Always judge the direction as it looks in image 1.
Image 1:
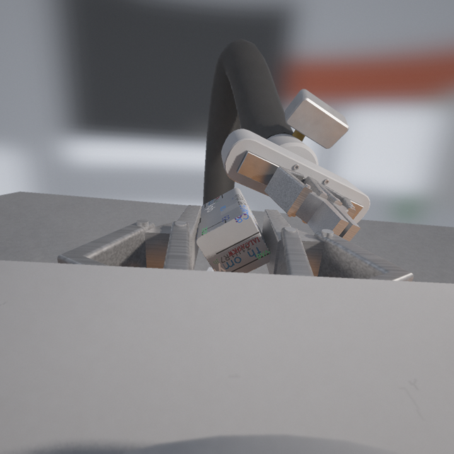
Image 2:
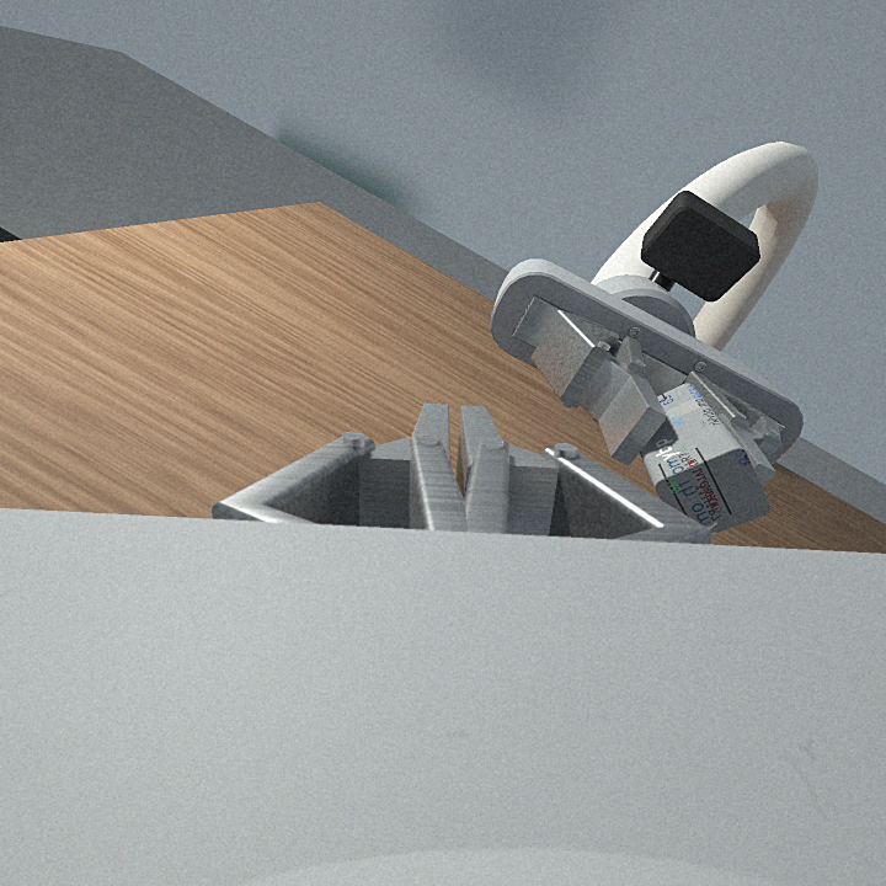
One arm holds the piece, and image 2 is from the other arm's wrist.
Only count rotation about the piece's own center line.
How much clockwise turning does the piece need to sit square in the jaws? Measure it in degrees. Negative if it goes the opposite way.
32
